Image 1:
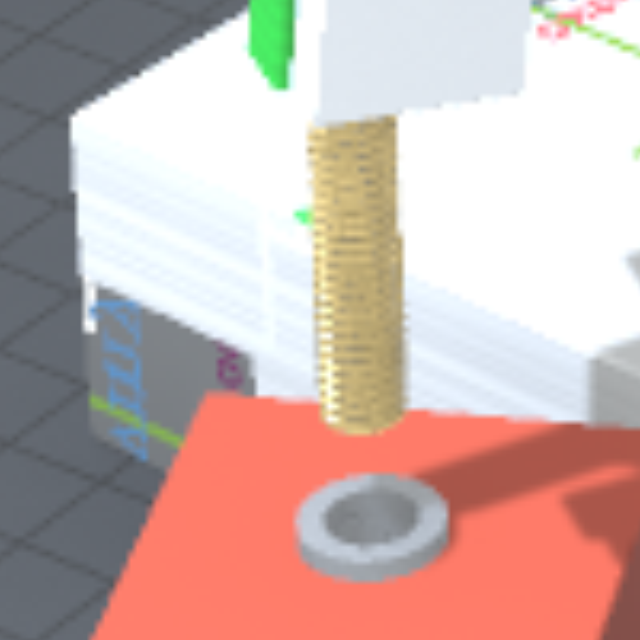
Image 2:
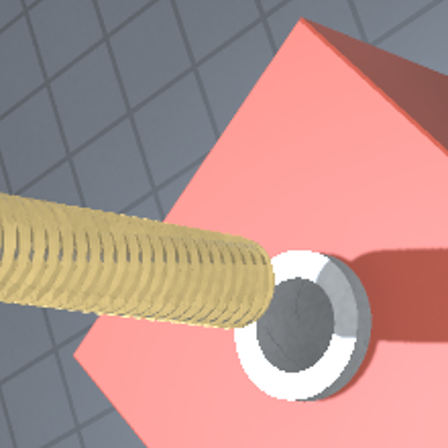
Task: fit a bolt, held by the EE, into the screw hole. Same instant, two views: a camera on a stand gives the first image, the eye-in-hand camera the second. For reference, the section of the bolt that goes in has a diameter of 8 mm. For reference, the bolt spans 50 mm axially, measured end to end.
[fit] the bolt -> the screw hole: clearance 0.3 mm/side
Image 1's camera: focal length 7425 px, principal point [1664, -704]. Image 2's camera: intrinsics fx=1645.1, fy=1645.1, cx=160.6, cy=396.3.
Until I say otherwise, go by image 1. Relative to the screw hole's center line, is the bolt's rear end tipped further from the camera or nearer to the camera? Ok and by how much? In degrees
1° nearer

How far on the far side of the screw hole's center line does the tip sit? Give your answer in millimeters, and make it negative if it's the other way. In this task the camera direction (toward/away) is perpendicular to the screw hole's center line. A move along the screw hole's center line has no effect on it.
+3

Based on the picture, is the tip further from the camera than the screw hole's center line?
yes
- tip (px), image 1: [364, 411]
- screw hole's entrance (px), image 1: [371, 517]
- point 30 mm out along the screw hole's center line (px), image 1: [358, 236]
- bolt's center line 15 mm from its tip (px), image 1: [358, 272]
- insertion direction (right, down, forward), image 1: [-0.04, 0.90, 0.44]
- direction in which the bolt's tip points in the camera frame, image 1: [-0.05, 0.89, 0.46]
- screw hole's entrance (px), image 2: [294, 325]
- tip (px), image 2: [240, 283]
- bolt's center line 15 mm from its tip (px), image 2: [122, 266]
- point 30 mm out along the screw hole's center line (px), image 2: [63, 289]
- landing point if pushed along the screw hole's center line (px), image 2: [305, 295]
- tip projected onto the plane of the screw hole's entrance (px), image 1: [368, 499]

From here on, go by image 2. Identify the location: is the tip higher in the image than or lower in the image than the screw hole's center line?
higher
